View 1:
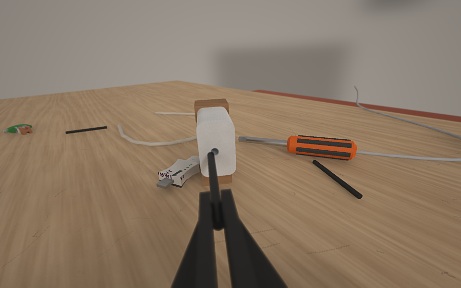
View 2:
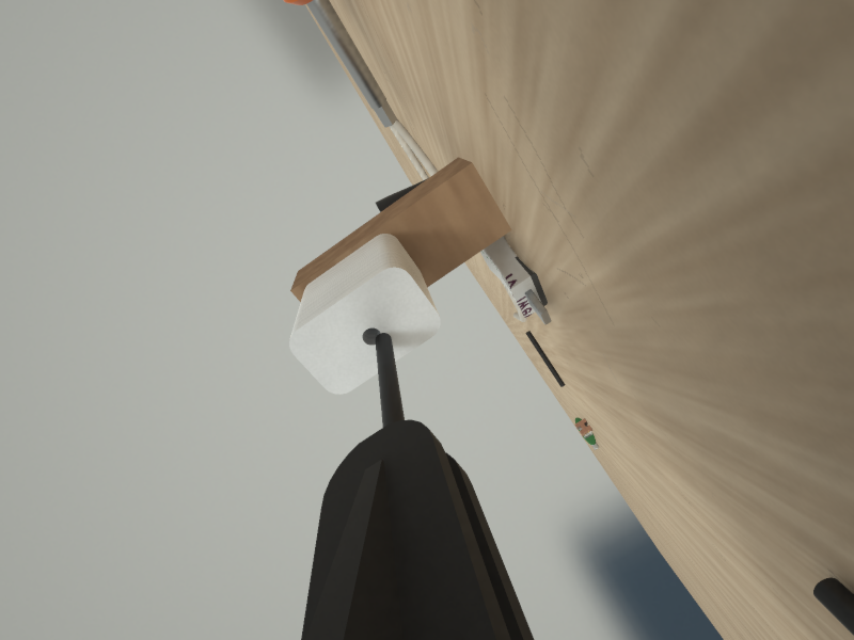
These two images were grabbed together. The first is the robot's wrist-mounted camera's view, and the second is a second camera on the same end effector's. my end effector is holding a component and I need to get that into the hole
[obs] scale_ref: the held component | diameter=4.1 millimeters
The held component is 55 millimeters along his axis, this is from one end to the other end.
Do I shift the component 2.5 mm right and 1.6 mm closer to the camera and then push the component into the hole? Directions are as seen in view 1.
Yes. It's already straight, so go ahead.
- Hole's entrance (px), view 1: x=214, y=151
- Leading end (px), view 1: x=210, y=154
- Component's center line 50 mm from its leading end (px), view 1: x=217, y=214
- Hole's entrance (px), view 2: x=372, y=336
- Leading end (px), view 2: x=383, y=340
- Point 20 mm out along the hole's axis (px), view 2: x=375, y=376
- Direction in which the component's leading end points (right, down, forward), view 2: [-0.14, -0.39, 0.91]
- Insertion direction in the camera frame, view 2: [-0.14, -0.39, 0.91]
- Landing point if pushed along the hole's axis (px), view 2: x=383, y=340
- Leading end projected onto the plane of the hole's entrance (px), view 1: x=210, y=154
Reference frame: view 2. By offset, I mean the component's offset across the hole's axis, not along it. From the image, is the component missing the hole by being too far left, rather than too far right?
No
